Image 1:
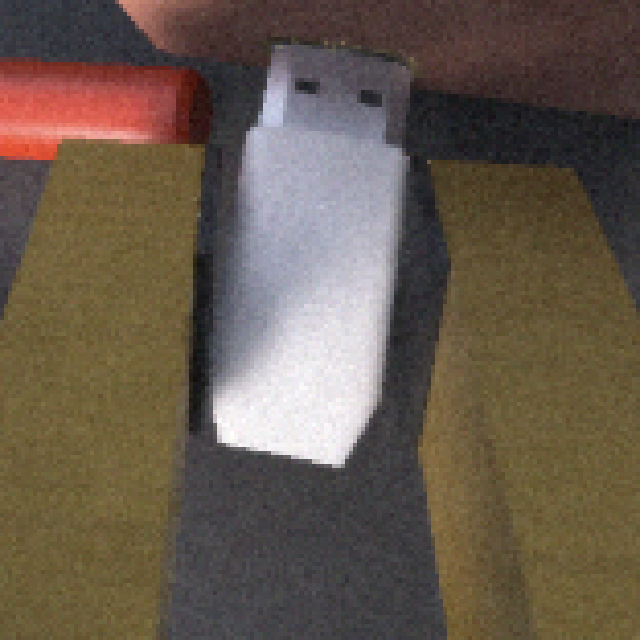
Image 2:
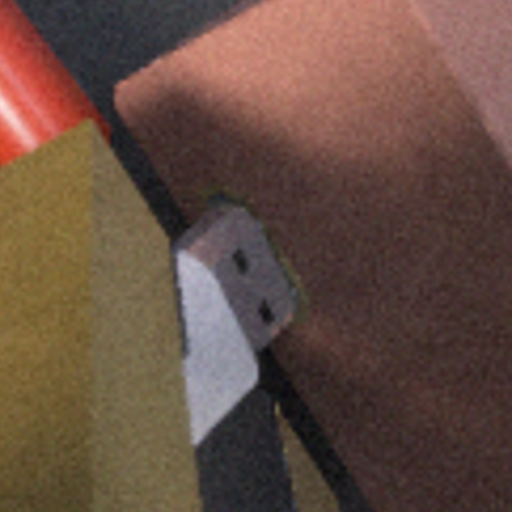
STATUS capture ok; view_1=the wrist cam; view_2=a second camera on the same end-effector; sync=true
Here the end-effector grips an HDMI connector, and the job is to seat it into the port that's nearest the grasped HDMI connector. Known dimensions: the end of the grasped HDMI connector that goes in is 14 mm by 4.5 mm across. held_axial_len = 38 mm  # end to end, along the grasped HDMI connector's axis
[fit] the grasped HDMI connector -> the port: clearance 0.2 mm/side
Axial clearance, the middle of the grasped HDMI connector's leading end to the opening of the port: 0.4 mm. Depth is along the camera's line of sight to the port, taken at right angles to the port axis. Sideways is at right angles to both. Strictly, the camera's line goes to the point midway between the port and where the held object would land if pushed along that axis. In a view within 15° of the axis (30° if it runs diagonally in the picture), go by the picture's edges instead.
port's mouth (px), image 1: (337, 55)
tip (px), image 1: (342, 57)
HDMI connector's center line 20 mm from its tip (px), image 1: (311, 255)
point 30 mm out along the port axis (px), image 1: (275, 353)
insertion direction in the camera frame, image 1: [0.23, -0.94, 0.27]
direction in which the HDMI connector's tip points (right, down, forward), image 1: [0.18, -0.94, 0.28]
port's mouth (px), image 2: (257, 253)
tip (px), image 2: (263, 261)
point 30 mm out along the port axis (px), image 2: (45, 434)
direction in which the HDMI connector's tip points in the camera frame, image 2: [0.70, -0.55, 0.45]
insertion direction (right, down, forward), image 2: [0.72, -0.51, 0.46]
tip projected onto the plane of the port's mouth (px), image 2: (265, 258)
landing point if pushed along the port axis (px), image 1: (343, 53)

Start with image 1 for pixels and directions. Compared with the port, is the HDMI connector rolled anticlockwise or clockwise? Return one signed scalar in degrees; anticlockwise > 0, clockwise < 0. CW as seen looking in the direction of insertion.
-15

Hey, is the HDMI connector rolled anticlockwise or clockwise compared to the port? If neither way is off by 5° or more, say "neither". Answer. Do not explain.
clockwise

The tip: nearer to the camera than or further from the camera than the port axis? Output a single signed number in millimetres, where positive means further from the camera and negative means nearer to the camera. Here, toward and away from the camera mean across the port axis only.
-0.9

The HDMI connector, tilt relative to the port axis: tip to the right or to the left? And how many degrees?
3° left

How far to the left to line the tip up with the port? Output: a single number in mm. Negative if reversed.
0.6

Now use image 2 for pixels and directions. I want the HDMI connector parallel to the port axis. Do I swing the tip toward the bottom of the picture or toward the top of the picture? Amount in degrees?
2° down

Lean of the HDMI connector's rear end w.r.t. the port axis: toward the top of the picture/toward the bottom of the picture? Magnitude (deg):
2° down
